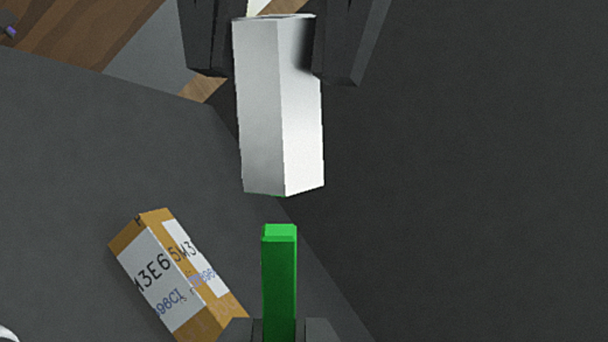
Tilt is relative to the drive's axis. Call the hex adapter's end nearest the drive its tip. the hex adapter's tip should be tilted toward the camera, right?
no
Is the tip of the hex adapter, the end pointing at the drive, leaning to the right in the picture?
Yes
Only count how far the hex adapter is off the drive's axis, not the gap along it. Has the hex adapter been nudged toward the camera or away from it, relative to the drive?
Toward it
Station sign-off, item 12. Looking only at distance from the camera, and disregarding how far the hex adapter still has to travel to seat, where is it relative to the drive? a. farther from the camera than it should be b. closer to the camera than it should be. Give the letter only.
b
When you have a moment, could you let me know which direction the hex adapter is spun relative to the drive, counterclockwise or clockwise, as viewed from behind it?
Clockwise
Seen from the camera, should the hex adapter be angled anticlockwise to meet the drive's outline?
Yes
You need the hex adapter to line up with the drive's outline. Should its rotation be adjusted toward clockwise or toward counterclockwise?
It should be adjusted toward counterclockwise.
